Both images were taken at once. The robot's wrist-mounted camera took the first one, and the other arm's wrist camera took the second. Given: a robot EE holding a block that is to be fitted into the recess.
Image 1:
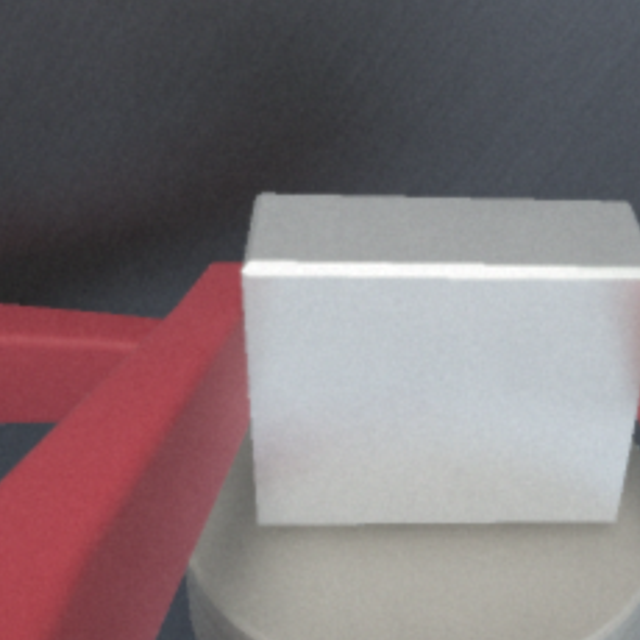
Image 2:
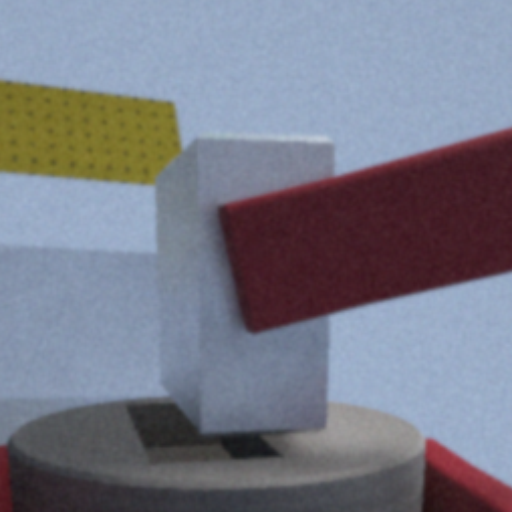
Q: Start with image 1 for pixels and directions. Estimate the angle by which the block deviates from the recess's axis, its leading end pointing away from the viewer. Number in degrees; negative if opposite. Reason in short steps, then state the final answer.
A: If it were straight, the block would be seen about 48° from end-on
It's seen about 48° from end-on
Its rear end leans 48 - 48 = 0°
Final answer: 0

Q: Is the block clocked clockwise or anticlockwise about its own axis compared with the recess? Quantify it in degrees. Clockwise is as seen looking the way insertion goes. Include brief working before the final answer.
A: Across its leading end, its midline runs from [270, 481] to [596, 479]
Matched to the recess, that would run from [270, 481] to [596, 479]
So it's rolled about 0°
Final answer: 0 deg

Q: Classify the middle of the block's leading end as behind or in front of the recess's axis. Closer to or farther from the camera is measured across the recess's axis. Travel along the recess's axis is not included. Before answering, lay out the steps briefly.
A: Image 1: leading end at [436, 480], recess at [433, 465]
Image 2: leading end at [230, 407], recess at [191, 426]
Let g be the gap along the axis, d the offset away from image 1's camera, and s the offset to the right in image 1
s ≈ 0.6 mm
In image 1 it looks -2.4 mm out along the axis: 0.75 g + 0.66 d = -2.4
In image 2 it looks 7.7 mm across the axis (right is positive): -1.0 d - 0.06 s = 7.7
Solving: g = 3.6 mm, d = -7.7 mm
Final answer: In front
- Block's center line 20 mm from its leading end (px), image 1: [442, 381]
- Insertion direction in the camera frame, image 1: [-0.06, 0.83, 0.56]
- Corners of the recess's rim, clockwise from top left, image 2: [124, 404], [219, 400], [284, 457], [151, 464]
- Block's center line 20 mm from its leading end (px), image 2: [230, 303]
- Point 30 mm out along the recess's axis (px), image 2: [189, 269]
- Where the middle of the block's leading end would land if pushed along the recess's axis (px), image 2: [230, 425]
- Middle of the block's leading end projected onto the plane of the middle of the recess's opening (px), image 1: [435, 497]

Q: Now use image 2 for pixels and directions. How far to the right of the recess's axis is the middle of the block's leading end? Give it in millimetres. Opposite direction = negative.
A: +7.6

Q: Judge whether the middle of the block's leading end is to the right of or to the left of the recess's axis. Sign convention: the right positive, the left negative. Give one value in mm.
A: +7.6
